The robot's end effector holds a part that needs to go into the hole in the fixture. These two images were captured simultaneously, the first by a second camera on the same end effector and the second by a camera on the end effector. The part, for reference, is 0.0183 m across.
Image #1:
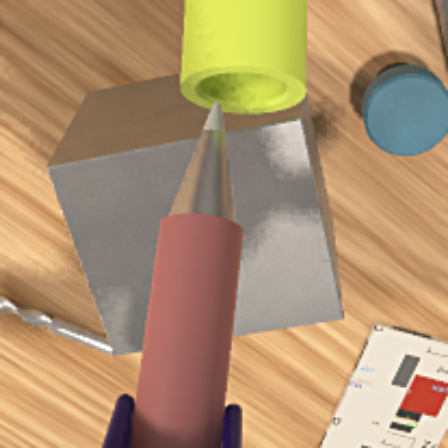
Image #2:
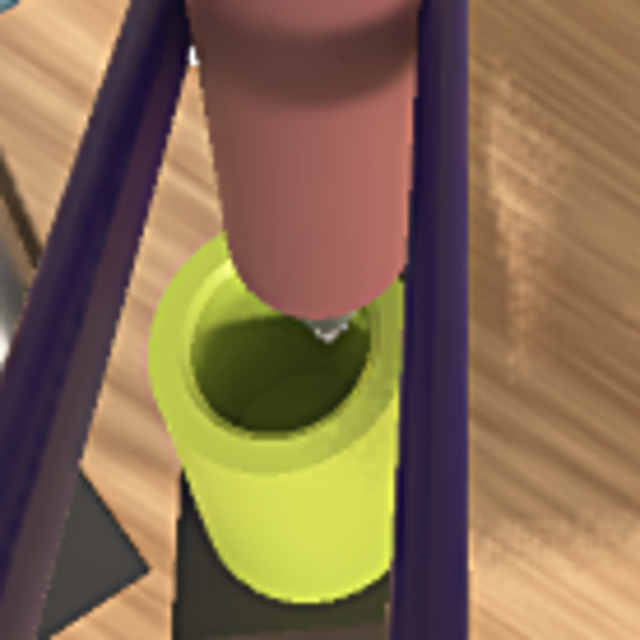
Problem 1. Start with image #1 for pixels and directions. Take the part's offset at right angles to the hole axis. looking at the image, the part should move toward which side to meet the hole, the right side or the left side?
the right side

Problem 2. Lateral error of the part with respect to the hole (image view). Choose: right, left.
Left

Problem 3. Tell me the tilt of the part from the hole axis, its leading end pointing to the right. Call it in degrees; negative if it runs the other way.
4

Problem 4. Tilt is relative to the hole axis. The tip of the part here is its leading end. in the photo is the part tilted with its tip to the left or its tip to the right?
right

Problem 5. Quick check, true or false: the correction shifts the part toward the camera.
False

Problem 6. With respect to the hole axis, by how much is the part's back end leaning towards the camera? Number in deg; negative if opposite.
4

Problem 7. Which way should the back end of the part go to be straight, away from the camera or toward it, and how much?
Away from the camera, 4 degrees.
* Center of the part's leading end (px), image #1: (217, 104)
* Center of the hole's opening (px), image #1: (243, 91)
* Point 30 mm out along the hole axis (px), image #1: (238, 216)
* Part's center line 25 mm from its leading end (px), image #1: (204, 207)
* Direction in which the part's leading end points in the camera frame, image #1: [0.11, -0.94, 0.32]
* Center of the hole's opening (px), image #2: (280, 337)
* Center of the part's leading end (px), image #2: (328, 331)
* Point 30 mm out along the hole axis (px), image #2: (247, 211)
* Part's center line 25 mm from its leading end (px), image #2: (322, 242)
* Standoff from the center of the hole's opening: 4.1 mm
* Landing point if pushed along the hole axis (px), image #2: (332, 347)
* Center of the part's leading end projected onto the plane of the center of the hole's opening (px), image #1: (218, 88)

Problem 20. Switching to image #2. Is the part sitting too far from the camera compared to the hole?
No

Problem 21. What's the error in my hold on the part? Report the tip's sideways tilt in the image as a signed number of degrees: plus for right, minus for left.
-3°

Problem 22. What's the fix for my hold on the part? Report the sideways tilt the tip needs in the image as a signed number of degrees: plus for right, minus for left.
3°
